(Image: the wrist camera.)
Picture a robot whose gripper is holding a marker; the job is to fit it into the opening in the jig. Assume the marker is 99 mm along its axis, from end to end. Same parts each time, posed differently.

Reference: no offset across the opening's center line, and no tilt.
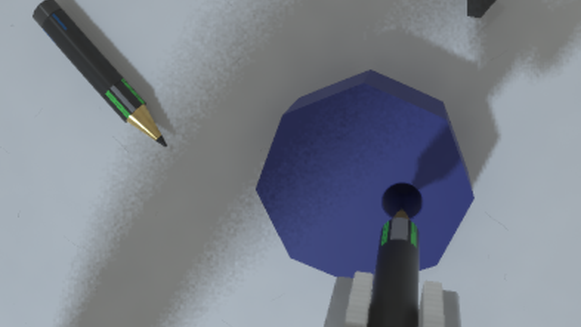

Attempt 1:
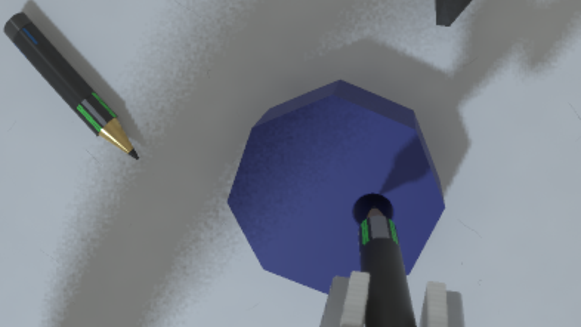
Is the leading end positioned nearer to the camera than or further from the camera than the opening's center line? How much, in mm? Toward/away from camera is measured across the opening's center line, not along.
nearer, 5.2 mm
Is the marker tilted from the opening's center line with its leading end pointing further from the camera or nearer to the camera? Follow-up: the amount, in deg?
0°
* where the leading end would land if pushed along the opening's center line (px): [374, 200]
